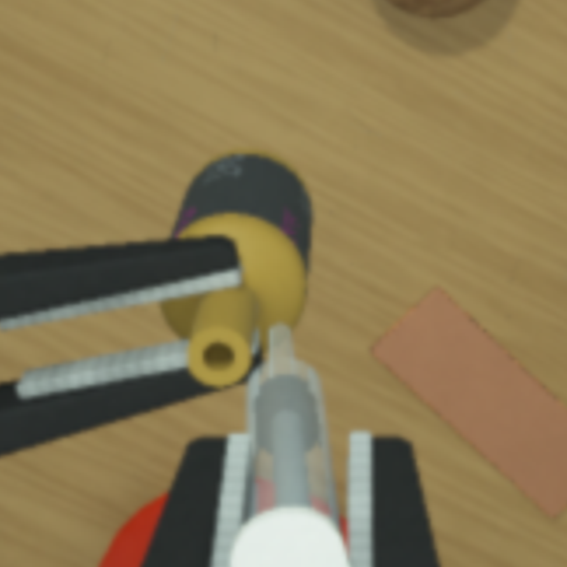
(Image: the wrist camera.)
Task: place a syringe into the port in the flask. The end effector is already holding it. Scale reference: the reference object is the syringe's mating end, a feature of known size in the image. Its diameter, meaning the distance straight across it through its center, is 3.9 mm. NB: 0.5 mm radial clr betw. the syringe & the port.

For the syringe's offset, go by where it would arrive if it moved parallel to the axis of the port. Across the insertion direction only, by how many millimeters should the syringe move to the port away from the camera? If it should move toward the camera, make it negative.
+6 mm
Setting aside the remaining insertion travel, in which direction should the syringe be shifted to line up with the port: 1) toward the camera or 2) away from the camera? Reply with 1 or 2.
2
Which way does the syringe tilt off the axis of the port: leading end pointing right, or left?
Left
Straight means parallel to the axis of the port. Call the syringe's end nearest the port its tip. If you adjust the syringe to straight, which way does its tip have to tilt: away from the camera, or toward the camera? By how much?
Toward the camera, 3 degrees
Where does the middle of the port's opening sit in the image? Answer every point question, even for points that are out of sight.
[218, 356]
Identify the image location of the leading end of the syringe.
[280, 333]
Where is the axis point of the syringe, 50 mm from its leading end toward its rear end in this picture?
[290, 477]
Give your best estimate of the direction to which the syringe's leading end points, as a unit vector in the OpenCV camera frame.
[-0.11, -0.30, 0.95]
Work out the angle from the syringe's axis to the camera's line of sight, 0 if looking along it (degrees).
20°
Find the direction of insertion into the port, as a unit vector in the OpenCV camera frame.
[-0.04, -0.34, 0.94]
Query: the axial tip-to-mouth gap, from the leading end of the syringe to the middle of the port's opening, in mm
3 mm
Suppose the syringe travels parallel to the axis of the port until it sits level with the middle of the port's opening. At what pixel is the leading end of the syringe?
[280, 326]
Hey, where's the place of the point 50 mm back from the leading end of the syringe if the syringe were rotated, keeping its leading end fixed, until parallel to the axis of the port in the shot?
[261, 494]
